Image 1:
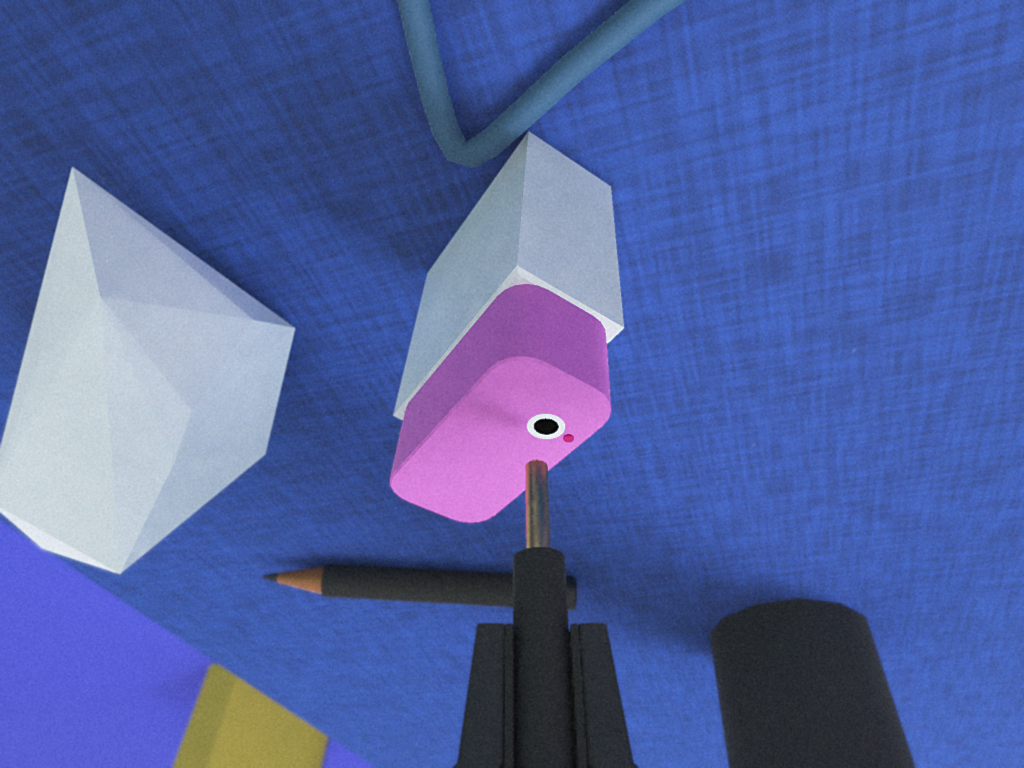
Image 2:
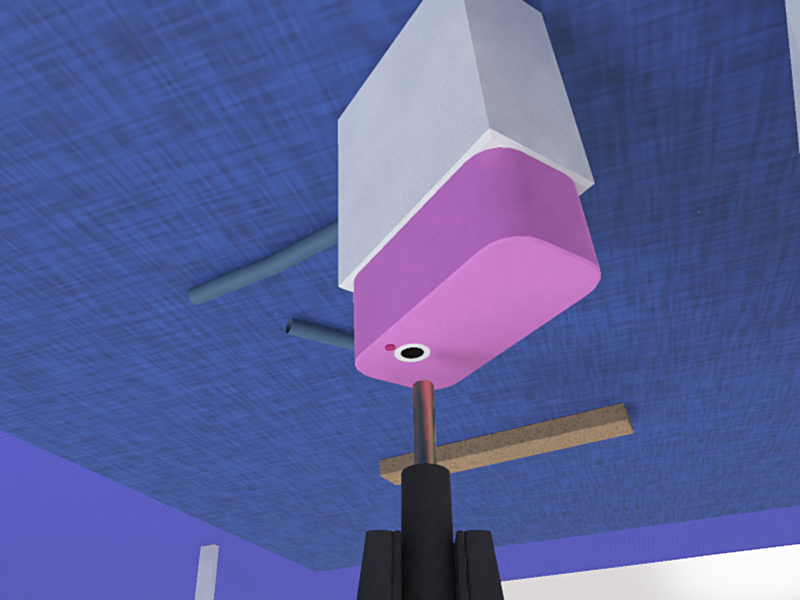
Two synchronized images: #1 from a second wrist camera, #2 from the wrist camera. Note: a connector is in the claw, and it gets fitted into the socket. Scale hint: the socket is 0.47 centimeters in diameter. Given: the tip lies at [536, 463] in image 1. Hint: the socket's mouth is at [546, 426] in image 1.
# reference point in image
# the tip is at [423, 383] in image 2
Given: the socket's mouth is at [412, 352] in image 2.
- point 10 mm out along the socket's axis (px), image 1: [544, 470]
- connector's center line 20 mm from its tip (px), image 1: [539, 570]
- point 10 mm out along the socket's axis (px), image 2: [415, 399]
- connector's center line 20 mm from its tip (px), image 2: [425, 485]
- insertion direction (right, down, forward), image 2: [-0.06, -0.82, 0.56]
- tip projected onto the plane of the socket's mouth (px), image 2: [420, 348]
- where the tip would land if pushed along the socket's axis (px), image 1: [537, 431]
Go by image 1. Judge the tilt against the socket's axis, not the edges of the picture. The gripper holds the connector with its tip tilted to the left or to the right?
The tip is tilted to the left.
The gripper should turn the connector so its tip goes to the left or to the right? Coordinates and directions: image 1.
So the tip goes to the right.
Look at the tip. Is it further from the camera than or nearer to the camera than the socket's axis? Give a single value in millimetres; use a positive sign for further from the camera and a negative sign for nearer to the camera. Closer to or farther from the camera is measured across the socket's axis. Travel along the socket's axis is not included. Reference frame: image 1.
1.5
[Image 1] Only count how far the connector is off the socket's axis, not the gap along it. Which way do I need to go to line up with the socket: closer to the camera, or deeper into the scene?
Closer to the camera.
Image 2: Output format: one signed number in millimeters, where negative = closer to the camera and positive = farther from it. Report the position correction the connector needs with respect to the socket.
1.4
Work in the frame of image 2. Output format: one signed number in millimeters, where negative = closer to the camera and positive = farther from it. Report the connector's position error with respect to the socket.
-1.4
